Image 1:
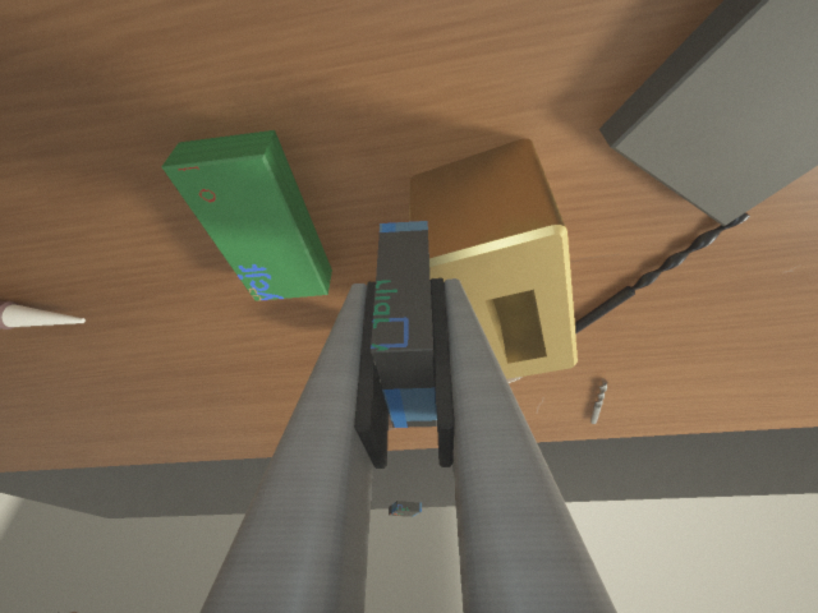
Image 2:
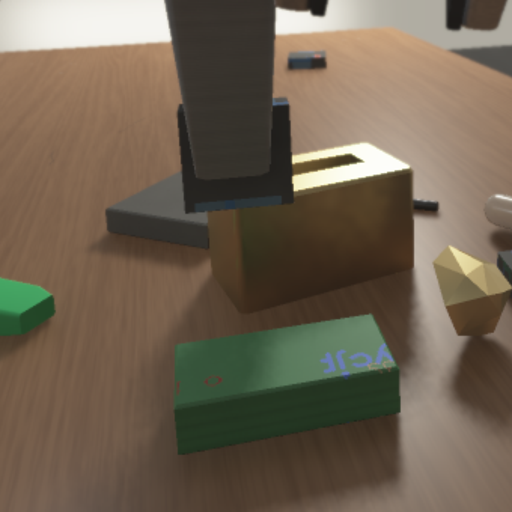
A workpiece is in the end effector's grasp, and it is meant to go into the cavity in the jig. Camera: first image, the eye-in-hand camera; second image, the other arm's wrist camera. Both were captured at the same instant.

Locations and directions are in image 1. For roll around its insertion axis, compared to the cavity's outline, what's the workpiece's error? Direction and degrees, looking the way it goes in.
Clockwise 16.7°
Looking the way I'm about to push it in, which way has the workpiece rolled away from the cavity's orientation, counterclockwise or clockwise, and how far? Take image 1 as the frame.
Clockwise, 16.7°.
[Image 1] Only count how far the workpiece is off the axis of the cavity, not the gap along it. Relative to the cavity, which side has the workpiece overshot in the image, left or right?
Left
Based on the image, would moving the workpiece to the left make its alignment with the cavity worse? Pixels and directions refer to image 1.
Yes
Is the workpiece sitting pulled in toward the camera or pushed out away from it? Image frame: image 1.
Pulled in toward the camera, 25.1 mm.
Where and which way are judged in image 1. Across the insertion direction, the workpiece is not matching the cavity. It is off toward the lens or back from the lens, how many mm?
Toward the lens, 25.1 mm.
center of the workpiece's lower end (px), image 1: [409, 274]
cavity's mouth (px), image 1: [519, 331]
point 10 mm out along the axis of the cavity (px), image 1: [526, 367]
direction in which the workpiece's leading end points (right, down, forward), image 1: [0.00, -0.78, 0.62]
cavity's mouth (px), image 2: [314, 165]
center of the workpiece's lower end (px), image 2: [240, 202]
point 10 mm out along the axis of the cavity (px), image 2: [312, 133]
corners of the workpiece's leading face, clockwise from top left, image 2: [186, 202], [291, 192], [294, 203], [185, 214]
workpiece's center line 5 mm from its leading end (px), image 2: [238, 184]
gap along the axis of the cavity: 0.1 mm
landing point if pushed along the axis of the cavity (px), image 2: [240, 203]
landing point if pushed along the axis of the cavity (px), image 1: [409, 274]
